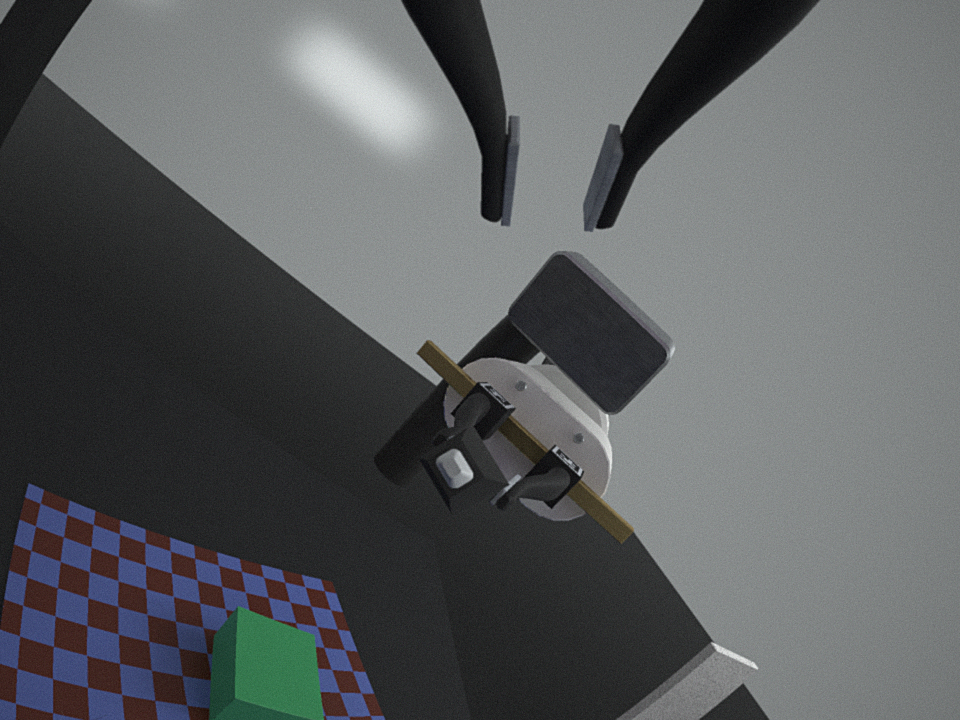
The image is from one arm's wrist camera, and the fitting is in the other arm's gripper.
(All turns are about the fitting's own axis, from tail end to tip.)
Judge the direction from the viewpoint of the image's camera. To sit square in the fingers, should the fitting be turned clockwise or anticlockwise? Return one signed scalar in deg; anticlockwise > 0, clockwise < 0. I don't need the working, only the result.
15
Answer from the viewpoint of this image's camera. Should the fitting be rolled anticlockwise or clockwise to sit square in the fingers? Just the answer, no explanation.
Anticlockwise
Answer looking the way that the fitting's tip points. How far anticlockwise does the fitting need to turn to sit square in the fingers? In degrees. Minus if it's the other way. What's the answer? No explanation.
-15
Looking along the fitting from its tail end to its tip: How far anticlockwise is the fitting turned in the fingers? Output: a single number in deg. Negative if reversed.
15
